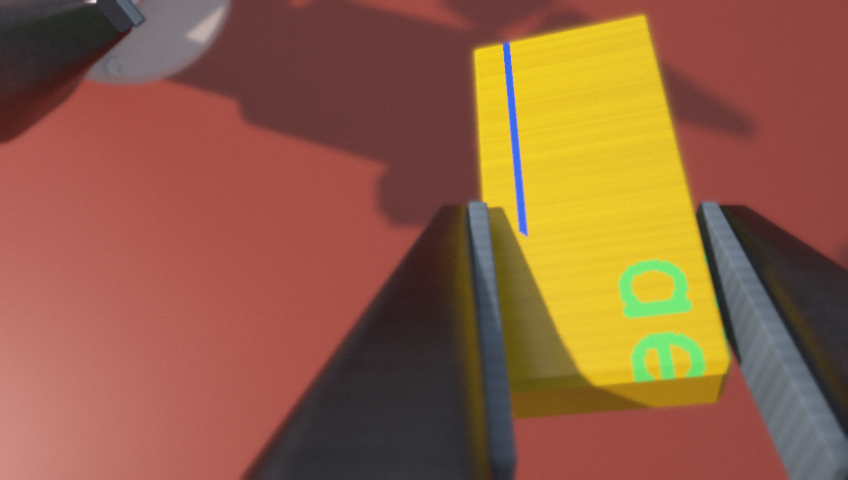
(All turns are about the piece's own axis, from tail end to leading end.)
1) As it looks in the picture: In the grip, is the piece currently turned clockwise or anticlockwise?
anticlockwise
